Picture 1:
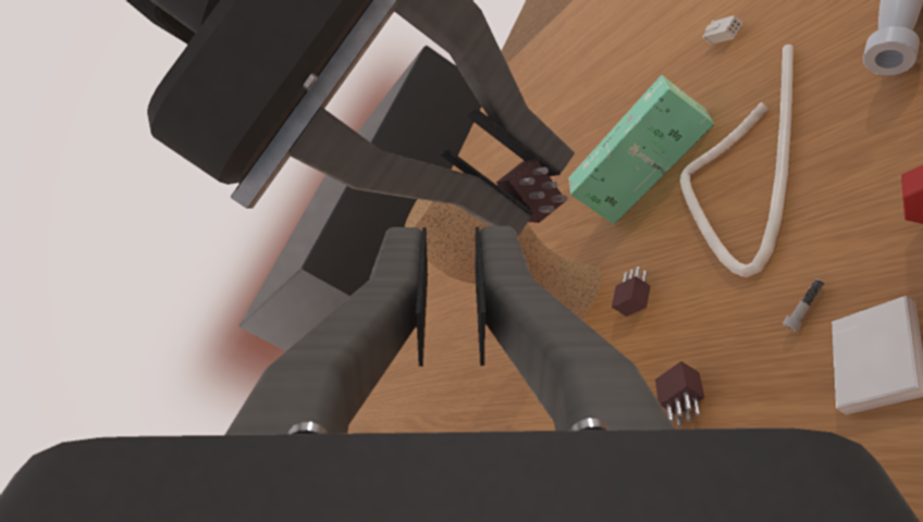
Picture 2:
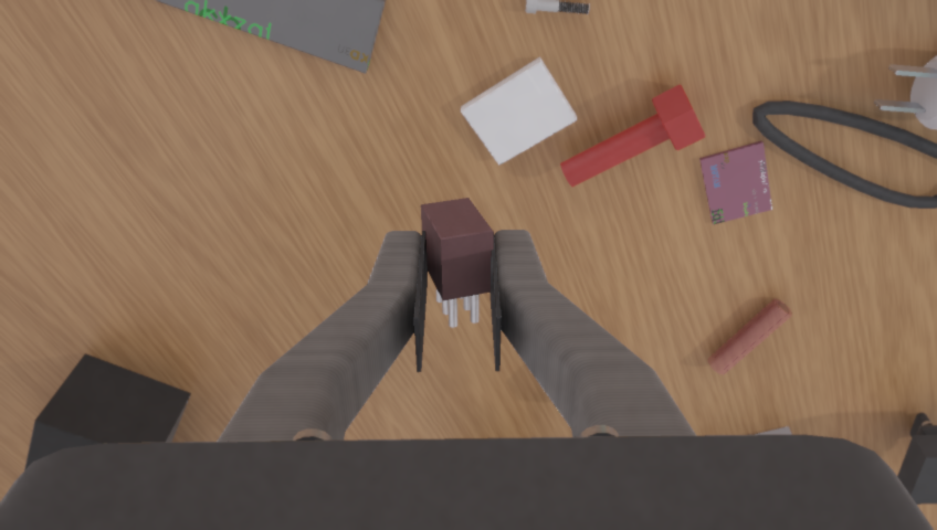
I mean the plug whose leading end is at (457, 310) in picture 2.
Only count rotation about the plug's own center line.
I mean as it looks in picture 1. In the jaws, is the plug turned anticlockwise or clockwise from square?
Clockwise
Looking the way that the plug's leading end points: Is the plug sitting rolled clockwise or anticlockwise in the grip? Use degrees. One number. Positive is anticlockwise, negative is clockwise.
+17
